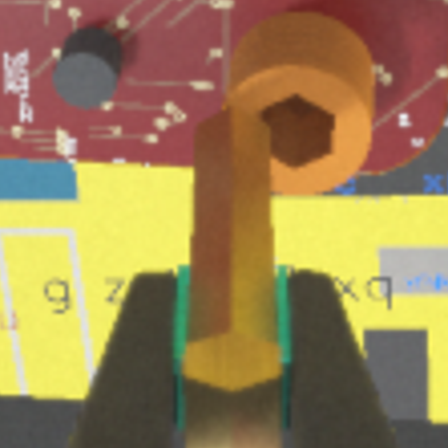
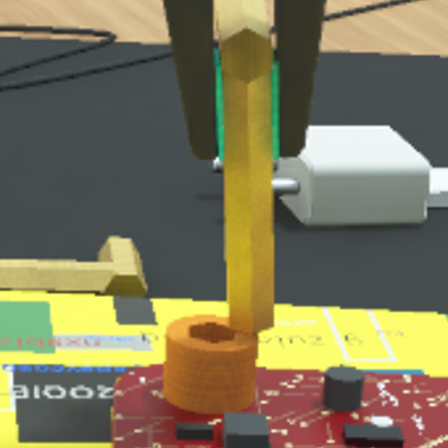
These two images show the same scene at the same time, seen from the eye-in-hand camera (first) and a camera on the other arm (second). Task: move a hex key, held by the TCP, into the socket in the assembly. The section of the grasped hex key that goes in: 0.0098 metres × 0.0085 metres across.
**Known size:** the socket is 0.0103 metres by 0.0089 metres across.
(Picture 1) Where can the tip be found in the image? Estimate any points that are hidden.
(232, 141)
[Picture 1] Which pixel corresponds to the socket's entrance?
(295, 132)
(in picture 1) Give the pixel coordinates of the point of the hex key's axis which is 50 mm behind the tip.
(232, 381)
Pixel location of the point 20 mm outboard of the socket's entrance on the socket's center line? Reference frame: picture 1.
(282, 232)
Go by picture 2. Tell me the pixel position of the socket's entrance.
(212, 332)
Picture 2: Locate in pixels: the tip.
(251, 324)
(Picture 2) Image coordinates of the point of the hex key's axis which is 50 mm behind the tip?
(245, 68)
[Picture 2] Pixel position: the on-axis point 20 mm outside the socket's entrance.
(218, 231)
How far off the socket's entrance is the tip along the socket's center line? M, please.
0.0018 m
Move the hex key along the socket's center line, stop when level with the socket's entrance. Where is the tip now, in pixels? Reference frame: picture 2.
(250, 333)
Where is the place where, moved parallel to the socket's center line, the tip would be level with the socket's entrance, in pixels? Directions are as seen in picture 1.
(233, 133)
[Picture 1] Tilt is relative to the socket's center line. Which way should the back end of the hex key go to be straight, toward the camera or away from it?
Away from the camera, by 7°.
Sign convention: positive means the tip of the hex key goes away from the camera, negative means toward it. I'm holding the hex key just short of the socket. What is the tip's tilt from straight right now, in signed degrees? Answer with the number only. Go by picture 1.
7
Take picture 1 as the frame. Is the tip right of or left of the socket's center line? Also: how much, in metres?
left, 0.0070 m
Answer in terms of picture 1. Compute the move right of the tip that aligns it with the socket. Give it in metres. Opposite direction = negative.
0.0070
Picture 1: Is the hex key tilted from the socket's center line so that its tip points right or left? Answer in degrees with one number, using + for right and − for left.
-5
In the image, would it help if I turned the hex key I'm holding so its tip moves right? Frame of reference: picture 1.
Yes
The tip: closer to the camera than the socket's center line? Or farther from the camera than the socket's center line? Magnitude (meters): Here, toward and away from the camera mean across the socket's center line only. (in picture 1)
farther, 0.0014 m
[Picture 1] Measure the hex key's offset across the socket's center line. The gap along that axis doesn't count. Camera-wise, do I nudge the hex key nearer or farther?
nearer
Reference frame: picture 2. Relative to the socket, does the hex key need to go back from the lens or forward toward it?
Forward toward the lens, 1.2 mm.
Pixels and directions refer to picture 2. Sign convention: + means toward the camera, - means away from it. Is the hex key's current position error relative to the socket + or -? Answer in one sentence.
The error is -.
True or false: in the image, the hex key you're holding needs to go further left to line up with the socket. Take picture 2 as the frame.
True
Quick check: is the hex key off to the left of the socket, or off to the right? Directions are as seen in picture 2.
It's off to the right.
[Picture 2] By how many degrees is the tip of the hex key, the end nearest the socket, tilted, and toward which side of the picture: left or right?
5° to the right
